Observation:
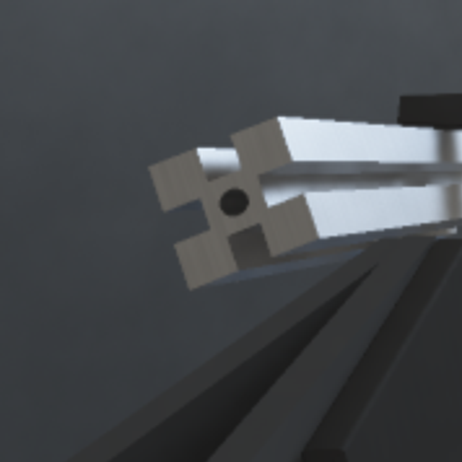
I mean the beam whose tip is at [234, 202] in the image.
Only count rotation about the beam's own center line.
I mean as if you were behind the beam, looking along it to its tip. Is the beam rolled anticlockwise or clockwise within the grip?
clockwise
